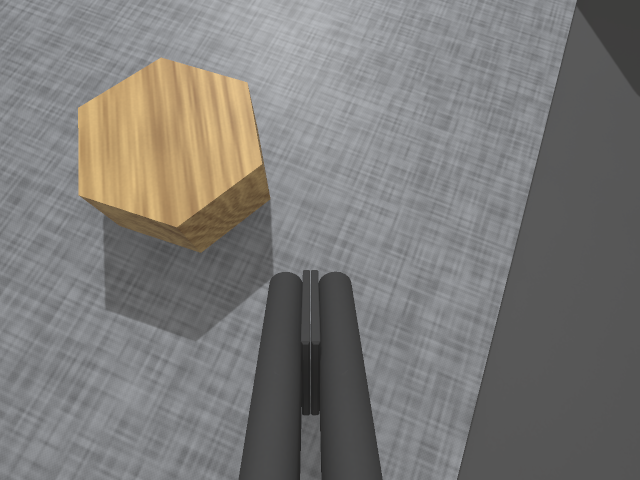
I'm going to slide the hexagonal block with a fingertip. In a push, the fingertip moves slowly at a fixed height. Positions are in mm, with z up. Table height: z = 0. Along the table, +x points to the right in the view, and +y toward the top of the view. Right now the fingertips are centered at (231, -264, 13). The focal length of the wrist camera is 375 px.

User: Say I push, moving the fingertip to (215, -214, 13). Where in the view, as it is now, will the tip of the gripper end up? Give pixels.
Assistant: (260, 140)

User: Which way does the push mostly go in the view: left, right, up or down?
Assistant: up

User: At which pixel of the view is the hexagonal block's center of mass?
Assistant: (181, 156)

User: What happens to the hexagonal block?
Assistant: It slides, and turns counterclockwise by about 30° (seen from above).
